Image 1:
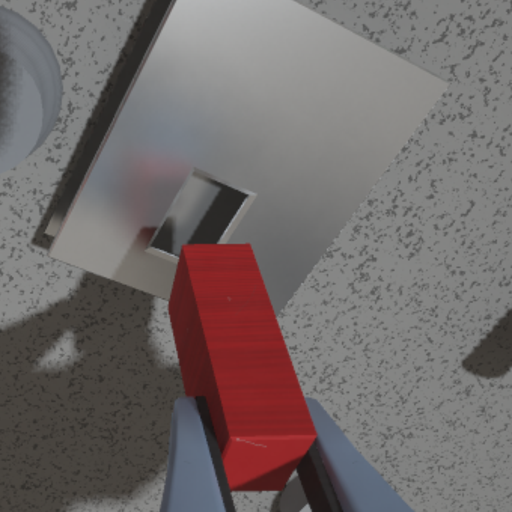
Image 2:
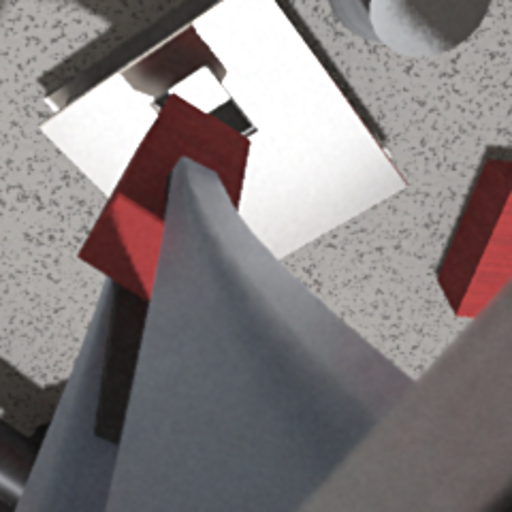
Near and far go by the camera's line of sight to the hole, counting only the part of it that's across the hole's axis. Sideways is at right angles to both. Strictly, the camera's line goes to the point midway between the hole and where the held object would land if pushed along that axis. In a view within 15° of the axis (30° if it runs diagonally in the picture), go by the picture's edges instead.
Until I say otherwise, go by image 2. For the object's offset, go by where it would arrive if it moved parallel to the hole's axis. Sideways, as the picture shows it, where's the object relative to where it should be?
Too far left
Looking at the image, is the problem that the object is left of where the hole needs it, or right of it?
It's left of it.
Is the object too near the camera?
Yes
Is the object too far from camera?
No
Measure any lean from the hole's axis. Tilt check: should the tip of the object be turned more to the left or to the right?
left
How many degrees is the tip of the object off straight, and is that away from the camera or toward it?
11°, away from the camera
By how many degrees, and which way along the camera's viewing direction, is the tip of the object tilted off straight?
11° away from the camera
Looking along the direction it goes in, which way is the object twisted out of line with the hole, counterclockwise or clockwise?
It's twisted 24° counterclockwise out of line.
